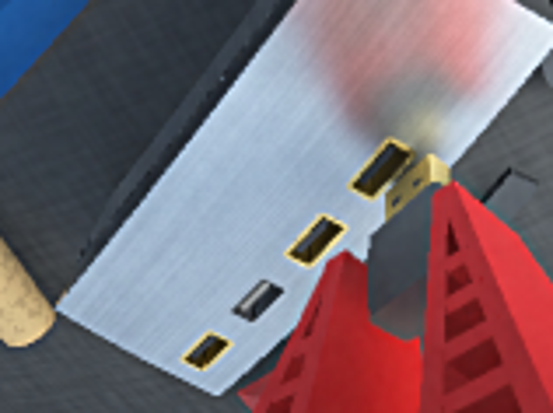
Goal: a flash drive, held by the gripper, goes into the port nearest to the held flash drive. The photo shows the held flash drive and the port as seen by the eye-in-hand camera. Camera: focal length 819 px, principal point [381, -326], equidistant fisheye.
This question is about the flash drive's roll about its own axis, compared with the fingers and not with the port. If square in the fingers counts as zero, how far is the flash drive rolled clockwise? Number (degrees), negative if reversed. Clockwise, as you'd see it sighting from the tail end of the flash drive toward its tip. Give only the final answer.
-8.7
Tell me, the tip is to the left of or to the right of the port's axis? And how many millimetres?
6 mm right
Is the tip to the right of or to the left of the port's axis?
right
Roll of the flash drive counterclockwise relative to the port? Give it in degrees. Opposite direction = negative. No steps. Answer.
-5.9
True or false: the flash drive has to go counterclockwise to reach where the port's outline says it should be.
True.
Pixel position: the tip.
[416, 179]
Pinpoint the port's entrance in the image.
[380, 170]
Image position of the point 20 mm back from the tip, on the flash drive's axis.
[420, 250]
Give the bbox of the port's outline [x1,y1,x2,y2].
[350, 141, 412, 198]
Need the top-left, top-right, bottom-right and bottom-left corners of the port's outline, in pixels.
[389, 141], [412, 153], [372, 198], [350, 186]
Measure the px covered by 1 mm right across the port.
5.8
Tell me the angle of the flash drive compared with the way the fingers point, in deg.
0.0
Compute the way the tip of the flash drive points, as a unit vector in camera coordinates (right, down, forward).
[0.00, 0.00, 1.00]
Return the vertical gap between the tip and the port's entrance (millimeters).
3
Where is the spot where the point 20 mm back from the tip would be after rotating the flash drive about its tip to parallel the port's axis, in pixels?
[420, 250]
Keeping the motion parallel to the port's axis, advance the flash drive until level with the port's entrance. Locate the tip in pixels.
[415, 171]
